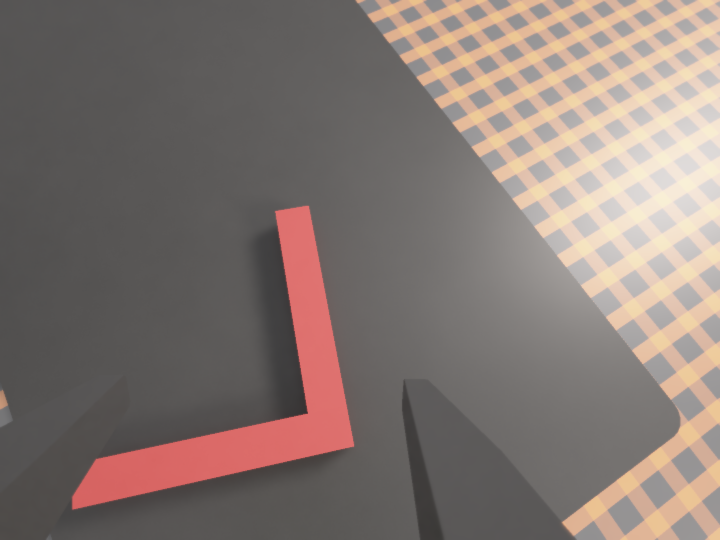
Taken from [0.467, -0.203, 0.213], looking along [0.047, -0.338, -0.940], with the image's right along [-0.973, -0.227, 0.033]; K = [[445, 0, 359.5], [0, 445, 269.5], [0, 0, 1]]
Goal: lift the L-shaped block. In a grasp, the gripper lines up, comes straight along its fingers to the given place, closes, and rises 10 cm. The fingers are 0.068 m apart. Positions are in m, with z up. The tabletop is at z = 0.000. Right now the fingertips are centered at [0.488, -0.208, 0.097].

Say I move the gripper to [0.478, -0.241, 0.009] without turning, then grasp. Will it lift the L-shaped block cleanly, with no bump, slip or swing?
Yes.

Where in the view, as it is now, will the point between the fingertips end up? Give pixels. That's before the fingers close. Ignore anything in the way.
[340, 339]
